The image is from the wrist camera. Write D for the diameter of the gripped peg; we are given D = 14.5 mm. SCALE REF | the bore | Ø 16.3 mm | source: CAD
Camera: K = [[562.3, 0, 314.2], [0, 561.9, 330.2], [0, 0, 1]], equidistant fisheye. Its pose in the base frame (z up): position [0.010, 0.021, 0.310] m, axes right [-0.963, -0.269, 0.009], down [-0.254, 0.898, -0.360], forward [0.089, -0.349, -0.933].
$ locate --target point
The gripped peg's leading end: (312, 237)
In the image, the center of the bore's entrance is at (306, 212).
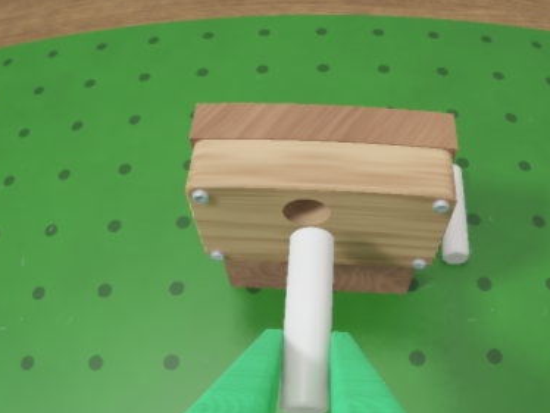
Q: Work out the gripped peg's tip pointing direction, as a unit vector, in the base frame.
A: [0.23, -0.97, 0.00]

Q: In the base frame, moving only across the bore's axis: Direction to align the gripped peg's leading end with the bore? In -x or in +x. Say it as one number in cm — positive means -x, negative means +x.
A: -0.2

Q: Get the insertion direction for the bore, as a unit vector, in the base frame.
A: [0.23, -0.97, 0.00]

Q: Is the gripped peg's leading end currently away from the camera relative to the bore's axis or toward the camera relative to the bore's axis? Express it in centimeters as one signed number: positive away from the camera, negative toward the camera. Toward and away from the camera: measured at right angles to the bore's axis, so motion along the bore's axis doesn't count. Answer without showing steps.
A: 0.1

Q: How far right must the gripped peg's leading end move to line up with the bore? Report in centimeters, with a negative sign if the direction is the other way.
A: -0.2

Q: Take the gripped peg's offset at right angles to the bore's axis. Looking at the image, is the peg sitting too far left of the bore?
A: No

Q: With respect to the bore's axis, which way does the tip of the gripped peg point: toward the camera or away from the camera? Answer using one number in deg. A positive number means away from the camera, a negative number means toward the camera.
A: 0

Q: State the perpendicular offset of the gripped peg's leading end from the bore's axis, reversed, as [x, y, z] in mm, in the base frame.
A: [2.4, 0.6, 1.1]
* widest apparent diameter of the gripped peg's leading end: 37 px
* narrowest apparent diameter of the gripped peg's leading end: 19 px
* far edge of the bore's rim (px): (305, 225)
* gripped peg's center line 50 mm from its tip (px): (305, 382)
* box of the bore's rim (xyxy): [282, 199, 330, 225]
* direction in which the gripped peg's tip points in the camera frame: [0.04, -0.93, 0.36]
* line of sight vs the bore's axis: 57°
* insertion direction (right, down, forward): [0.04, -0.93, 0.36]
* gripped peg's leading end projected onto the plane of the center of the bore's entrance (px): (313, 214)
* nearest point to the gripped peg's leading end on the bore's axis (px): (305, 235)
